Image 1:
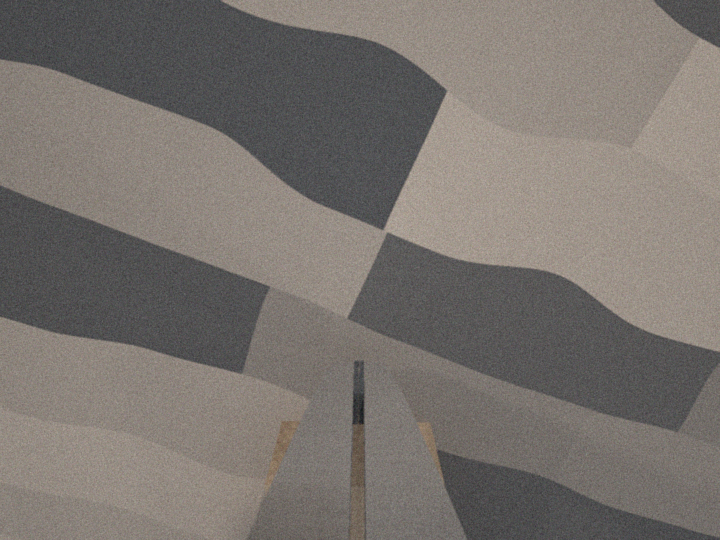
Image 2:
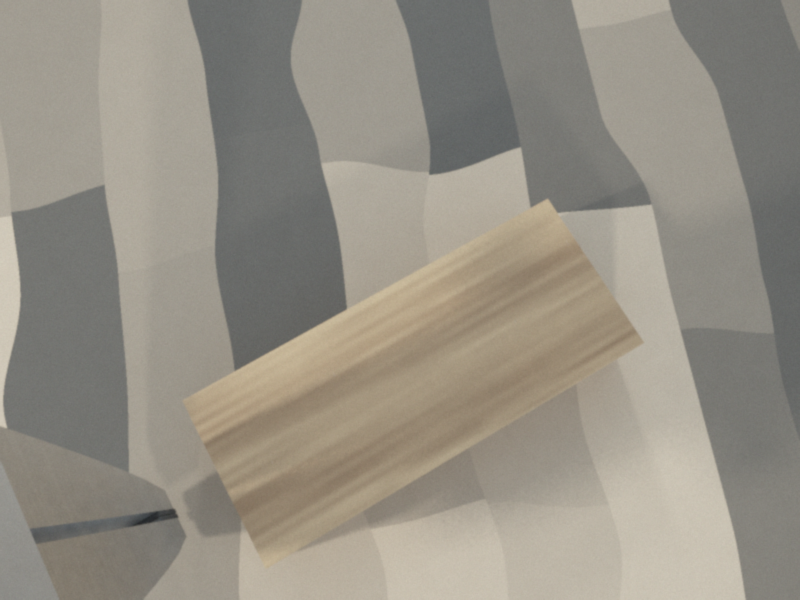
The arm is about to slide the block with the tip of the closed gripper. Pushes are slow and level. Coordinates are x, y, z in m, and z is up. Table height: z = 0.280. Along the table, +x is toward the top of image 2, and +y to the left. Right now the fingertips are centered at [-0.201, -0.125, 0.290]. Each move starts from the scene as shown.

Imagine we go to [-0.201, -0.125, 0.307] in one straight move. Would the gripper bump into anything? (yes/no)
no

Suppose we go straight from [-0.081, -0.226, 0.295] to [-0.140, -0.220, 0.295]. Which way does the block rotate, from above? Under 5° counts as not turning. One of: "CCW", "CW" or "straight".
CW

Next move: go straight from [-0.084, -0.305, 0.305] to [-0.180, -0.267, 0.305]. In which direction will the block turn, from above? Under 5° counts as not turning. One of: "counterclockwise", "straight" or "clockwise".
clockwise
